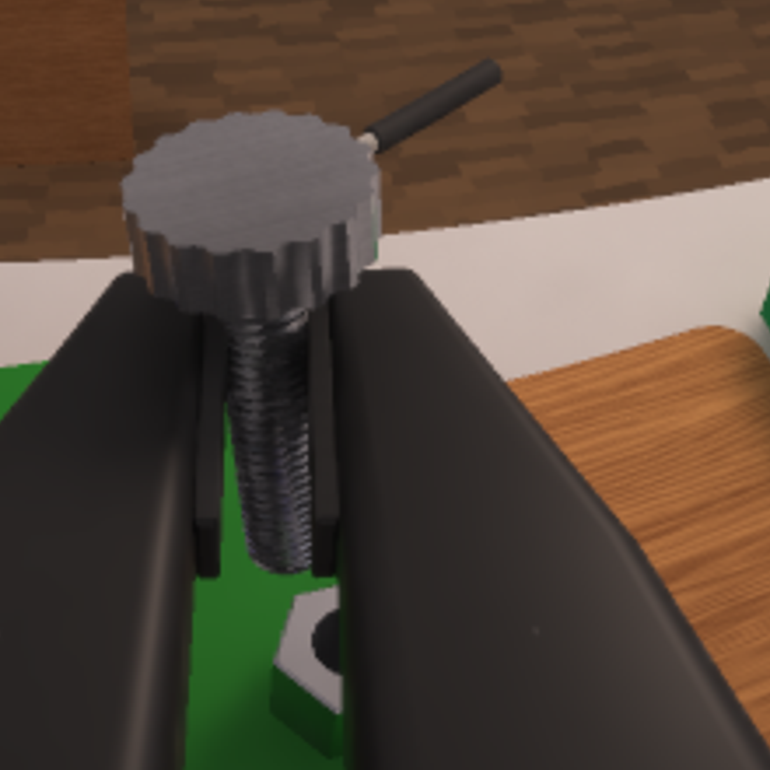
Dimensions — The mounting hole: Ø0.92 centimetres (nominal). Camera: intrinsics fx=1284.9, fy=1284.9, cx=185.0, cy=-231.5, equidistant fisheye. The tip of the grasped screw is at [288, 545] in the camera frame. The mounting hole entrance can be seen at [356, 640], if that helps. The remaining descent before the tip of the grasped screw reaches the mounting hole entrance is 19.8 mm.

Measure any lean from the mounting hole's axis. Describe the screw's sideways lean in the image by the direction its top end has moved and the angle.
Left, 6°

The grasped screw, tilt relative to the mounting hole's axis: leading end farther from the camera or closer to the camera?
Closer
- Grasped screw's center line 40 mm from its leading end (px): [252, 209]
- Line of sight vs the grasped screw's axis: 40°
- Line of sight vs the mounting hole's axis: 28°
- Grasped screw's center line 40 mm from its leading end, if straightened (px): [306, 252]
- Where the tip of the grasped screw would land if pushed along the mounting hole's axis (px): [281, 640]
